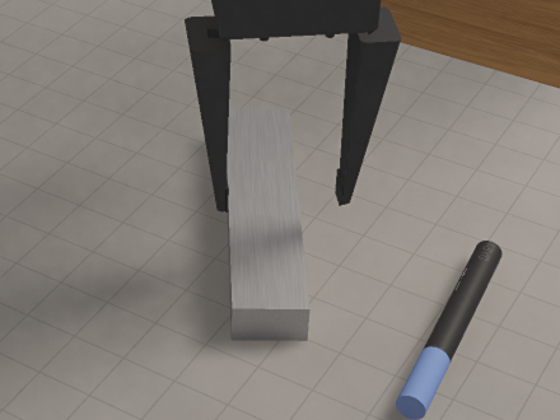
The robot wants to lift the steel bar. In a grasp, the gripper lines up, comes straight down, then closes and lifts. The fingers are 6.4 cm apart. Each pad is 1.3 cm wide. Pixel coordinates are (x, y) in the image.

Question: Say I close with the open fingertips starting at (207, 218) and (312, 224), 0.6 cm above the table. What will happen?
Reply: It's held firmly, and lifts cleanly.
